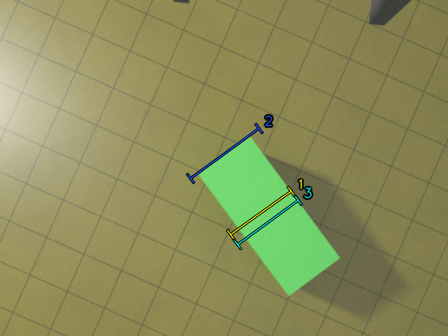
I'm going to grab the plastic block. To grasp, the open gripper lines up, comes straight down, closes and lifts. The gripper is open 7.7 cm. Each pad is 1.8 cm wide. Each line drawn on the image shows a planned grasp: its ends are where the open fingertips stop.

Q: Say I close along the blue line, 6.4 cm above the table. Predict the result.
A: It swings in the fingers, since they grip too far from its center of mass.
